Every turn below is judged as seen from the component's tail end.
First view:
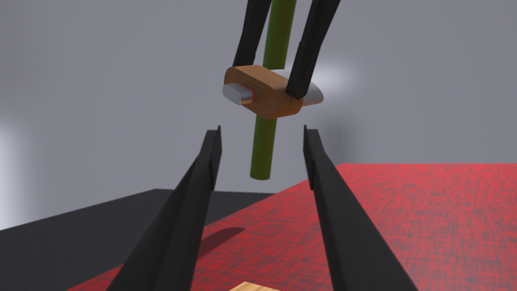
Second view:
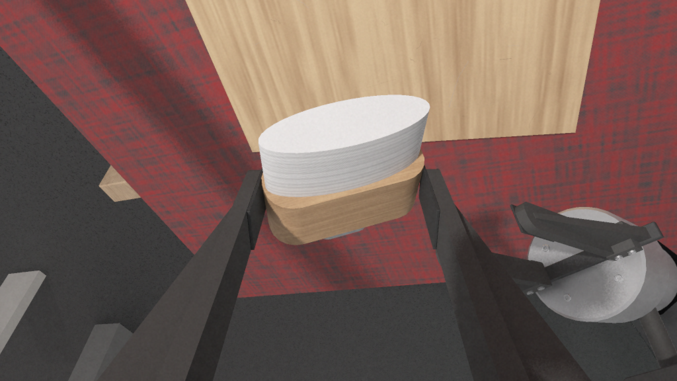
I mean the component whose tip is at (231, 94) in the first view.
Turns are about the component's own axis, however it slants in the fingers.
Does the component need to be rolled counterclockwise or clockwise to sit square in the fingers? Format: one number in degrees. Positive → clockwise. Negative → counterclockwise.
18.8

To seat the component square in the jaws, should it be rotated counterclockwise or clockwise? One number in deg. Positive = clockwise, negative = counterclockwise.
18.8
